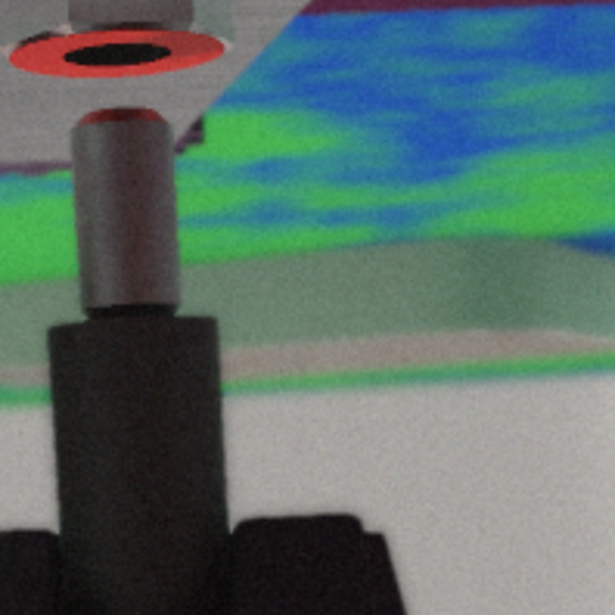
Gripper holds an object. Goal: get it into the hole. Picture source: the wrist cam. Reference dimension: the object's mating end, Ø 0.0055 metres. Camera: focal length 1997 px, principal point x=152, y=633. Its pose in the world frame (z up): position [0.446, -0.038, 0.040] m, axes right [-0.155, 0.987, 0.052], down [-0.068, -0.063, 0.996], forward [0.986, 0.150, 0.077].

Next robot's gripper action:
It's lined up and straight, so slide it straight in.
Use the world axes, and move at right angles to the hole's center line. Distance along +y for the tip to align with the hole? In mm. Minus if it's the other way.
0.0
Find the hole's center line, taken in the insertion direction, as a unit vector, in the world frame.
[0.00, 0.00, -1.00]
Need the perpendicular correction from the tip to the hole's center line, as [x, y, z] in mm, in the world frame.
[0.0, 0.0, 0.0]
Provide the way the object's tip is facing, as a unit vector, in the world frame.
[0.00, -0.01, -1.00]
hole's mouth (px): x=117, y=54
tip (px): x=120, y=114
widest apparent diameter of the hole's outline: 109 px
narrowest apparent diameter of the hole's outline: 23 px
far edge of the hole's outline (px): x=117, y=65
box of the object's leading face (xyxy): [83, 107, 156, 121]
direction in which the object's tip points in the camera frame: [-0.06, -1.00, -0.08]
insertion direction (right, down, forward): [-0.05, -1.00, -0.08]
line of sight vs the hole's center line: 78°
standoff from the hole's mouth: 3.1 mm
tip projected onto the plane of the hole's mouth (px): x=116, y=54
